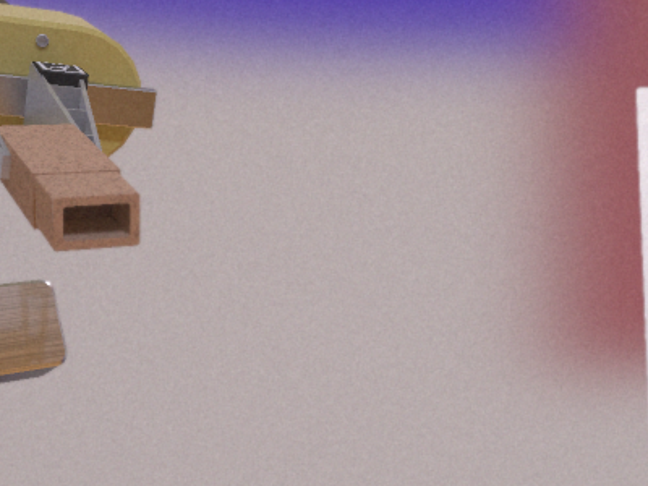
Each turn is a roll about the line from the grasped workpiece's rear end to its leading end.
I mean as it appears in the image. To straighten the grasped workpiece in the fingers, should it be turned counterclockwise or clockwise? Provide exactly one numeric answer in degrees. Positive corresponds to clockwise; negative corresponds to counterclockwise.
7
